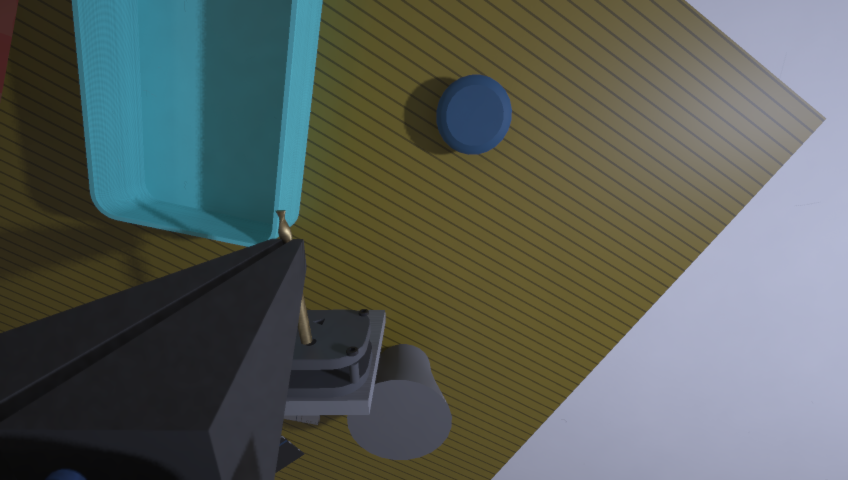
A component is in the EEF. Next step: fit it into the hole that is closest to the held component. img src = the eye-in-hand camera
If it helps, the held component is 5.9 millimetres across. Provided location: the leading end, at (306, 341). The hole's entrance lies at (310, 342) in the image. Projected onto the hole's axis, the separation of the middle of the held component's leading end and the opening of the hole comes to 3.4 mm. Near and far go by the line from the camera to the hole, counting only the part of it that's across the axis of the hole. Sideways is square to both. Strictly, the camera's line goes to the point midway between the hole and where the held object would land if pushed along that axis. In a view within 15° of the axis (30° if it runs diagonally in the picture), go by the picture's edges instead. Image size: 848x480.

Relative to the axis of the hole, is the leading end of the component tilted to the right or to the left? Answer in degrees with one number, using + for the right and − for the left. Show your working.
Leading end at (306, 341)
50 mm back along its center line: (289, 253)
If it were straight, that would be at (294, 254)
The difference has a component of 5.5 px to the left
At about 2.22 px/mm, that's 5.5 / 2.22 = 2.5 mm
Its back end leans asin(2.5 / 50) = 3° that way, so its leading end points to the right
So: 3
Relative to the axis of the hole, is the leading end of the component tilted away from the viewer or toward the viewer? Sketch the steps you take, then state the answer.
If it were straight, the component would be seen about 56° from end-on
It's seen about 58° from end-on
Its back end leans 58 - 56 = 2° away from the viewer, so its leading end points toward the viewer
So: toward
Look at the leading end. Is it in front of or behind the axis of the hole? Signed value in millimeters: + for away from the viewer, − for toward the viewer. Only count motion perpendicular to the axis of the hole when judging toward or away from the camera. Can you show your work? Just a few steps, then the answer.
Leading end at (306, 341), hole at (310, 342)
Gap along the axis ≈ 3.4 mm
Pushed straight in, it lands at (307, 347)
Its miss has a component of 4.5 px toward the viewer
Scale that way ≈ 1.08 px/mm
Offset = 4.5 / 1.08 = 4.2 mm
So: -4.2
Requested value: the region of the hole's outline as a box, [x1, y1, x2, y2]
[303, 338, 316, 345]
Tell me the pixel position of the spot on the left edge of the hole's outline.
(303, 343)
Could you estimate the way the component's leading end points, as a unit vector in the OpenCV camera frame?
[0.06, 0.95, 0.32]
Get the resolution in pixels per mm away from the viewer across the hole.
1.1
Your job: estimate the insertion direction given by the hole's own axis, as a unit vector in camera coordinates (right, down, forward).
[0.00, 0.94, 0.34]
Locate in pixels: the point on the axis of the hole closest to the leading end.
(309, 336)
